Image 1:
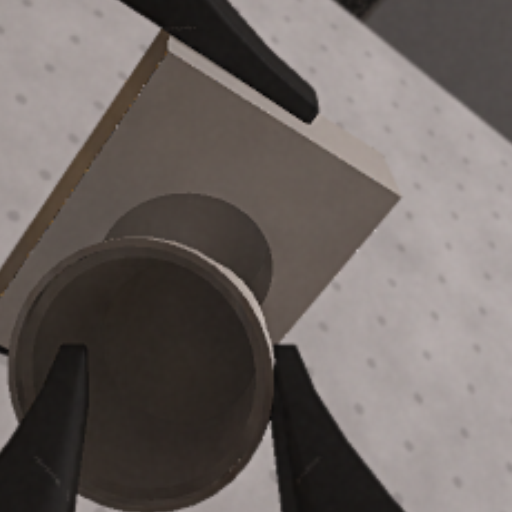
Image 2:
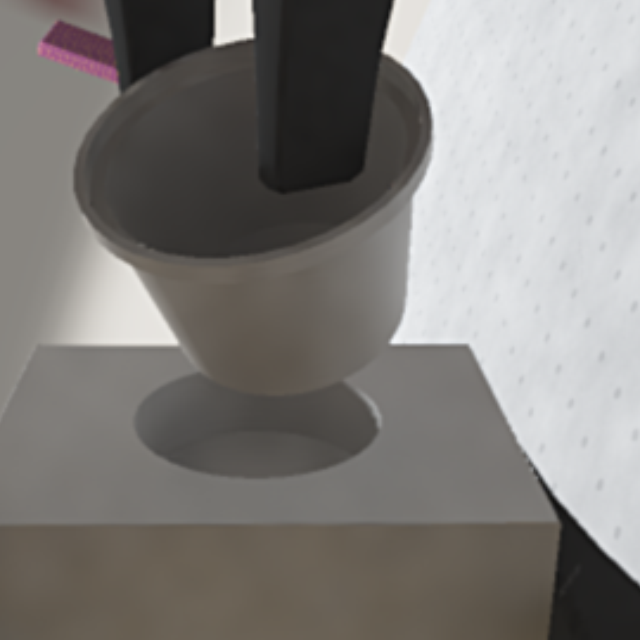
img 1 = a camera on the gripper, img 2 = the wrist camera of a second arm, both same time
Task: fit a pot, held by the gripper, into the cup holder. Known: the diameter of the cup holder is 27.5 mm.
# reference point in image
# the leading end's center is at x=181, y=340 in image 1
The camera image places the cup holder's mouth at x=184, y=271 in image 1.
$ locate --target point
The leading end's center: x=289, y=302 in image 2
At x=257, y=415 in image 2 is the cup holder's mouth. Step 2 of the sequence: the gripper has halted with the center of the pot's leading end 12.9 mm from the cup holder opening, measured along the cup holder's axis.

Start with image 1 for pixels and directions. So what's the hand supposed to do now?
Tilt the pot's back end 14 degrees right and 24 degrees to the far side, pivoting on its leading end. Shift the pot 0.001 m right and 0.004 m to the near side. Then slide it straight in.
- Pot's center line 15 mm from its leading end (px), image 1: x=153, y=362
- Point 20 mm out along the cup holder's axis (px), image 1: x=186, y=347
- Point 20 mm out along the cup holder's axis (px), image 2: x=256, y=245
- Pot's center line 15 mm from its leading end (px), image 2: x=264, y=200
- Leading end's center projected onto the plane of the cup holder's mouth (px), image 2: x=288, y=409
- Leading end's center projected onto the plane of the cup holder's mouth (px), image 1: x=180, y=292

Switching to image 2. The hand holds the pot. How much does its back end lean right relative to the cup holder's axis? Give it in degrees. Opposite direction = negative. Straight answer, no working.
-10

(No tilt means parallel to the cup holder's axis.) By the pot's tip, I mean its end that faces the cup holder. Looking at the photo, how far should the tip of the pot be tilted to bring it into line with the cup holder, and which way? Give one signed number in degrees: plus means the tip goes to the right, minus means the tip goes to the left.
-10°

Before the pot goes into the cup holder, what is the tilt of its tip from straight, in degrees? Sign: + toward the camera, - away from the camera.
-26°

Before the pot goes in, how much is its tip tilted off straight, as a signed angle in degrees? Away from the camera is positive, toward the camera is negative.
+26°

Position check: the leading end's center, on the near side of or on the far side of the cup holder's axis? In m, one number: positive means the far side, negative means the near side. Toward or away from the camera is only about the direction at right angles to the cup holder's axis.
0.002

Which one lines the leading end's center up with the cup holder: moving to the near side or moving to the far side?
Near side
